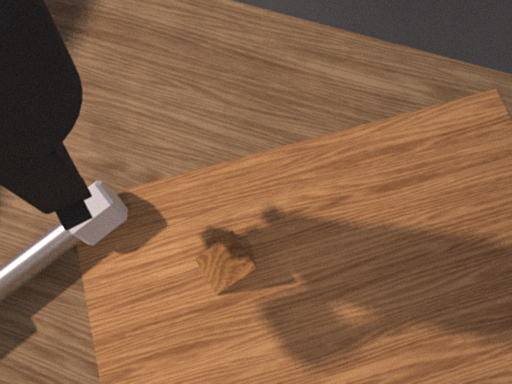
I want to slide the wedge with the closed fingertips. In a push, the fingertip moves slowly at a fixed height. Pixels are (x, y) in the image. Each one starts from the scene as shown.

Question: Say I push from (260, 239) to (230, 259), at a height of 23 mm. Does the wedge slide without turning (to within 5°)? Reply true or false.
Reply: true

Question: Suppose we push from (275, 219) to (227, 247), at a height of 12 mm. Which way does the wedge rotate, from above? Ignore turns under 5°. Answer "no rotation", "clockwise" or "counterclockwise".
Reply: counterclockwise

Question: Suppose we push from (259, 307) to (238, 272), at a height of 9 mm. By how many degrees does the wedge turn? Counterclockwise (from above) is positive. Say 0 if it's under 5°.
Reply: 0

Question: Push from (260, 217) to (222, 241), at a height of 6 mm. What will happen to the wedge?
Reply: It slides, and turns counterclockwise by about 30° (seen from above).

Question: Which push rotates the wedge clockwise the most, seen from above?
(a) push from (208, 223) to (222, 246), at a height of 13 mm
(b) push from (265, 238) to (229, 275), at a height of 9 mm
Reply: (b)

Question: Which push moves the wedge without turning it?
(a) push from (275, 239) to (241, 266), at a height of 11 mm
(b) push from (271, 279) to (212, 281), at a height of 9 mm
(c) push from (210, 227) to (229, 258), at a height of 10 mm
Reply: (c)

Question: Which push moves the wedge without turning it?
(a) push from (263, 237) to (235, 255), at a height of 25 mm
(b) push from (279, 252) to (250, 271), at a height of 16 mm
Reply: (a)
